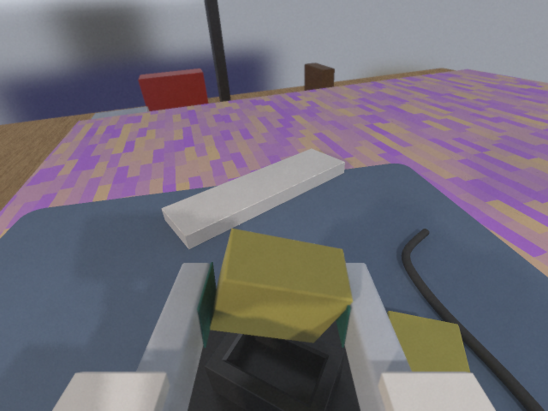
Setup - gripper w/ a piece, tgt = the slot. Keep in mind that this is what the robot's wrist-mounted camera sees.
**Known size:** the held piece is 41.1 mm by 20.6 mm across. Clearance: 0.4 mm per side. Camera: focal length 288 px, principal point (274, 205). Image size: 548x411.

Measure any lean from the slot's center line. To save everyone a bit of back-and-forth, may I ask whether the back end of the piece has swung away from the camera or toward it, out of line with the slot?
Toward
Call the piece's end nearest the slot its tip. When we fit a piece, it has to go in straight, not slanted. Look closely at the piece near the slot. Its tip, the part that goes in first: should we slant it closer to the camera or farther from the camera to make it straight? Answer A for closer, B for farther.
A
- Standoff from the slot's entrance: 33.6 mm
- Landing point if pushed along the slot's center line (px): (269, 355)
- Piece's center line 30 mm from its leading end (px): (285, 272)
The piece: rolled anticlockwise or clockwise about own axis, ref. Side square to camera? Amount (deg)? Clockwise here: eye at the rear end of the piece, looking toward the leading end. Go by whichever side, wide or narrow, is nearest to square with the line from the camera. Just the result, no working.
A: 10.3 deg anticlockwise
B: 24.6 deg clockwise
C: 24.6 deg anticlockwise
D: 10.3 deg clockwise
C
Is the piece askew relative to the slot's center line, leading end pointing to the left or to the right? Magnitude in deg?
Left, 17.2 deg
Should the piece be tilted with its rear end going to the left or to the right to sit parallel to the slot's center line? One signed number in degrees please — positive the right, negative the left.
-17.2
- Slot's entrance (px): (275, 357)
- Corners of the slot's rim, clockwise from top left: (249, 322), (325, 356), (308, 403), (225, 358)
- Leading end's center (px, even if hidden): (263, 311)
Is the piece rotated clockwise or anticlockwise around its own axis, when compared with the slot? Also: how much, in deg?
Anticlockwise, 27.8 deg
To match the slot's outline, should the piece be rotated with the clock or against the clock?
with
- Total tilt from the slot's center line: 21.0 deg
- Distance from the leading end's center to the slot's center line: 3.1 mm
